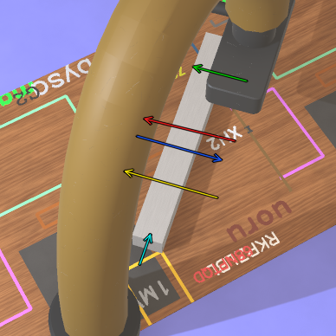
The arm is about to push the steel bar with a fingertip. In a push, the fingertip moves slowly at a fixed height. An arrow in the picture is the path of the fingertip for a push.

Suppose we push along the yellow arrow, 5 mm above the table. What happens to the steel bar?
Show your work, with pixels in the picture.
The push goes from (217, 197) to (125, 171).
In the picture, it goes mostly left.
The center of mass is at (185, 137).
The push's line passes below the center of mass.
Pushing left, below the center of mass, turns it clockwise.
Answer: It slides, and turns clockwise by about 30° (seen from above).
